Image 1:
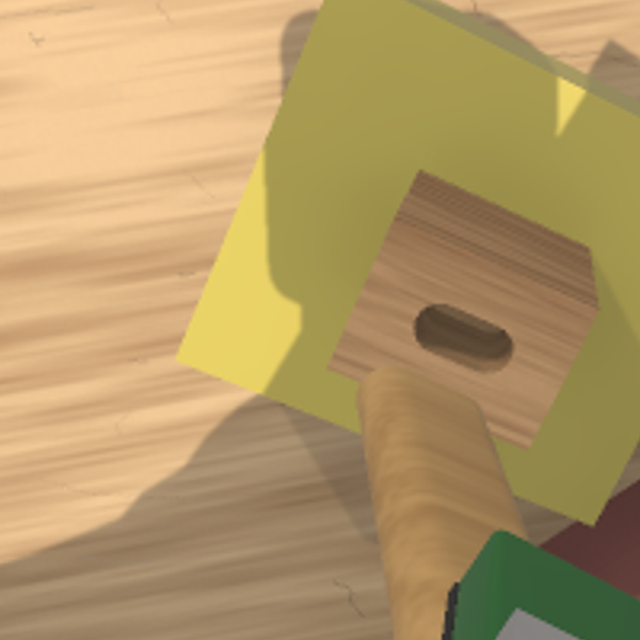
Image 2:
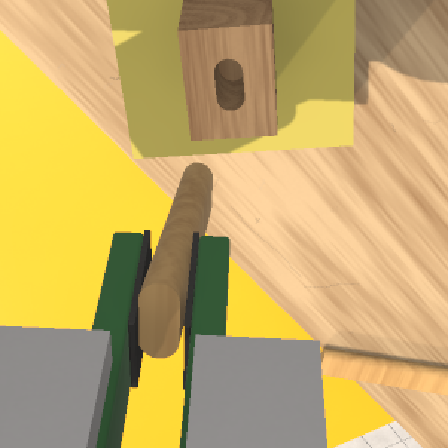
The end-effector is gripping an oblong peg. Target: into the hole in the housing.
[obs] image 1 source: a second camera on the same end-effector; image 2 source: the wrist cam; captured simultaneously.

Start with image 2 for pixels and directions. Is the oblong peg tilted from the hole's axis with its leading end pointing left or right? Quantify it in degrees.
right, 3.2°

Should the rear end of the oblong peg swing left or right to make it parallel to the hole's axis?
right

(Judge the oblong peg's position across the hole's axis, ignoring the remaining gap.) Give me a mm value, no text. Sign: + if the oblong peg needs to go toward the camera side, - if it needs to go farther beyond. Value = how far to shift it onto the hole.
4.5

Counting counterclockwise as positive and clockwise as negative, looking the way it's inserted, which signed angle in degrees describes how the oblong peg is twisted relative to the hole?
-6.7°

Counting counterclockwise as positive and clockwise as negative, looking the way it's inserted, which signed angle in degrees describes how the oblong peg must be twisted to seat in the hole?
6.7°

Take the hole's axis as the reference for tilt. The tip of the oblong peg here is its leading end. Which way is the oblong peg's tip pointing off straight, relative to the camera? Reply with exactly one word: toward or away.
away
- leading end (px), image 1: (421, 409)
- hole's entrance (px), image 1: (463, 339)
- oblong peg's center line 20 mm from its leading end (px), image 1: (455, 537)
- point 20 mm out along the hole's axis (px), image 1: (451, 404)
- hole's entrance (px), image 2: (229, 85)
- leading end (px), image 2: (197, 191)
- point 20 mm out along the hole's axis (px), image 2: (226, 129)
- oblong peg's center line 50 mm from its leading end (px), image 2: (162, 311)
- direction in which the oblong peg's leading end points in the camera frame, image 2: [0.07, -0.48, 0.87]
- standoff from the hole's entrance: 36.8 mm
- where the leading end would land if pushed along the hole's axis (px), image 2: (206, 102)
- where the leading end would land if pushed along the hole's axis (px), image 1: (452, 286)

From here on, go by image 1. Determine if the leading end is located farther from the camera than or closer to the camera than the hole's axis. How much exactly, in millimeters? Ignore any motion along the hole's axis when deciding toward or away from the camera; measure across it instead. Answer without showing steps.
closer, 5.9 mm

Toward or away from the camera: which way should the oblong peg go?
Away from the camera

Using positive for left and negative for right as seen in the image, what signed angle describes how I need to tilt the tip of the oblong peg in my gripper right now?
-12.4°
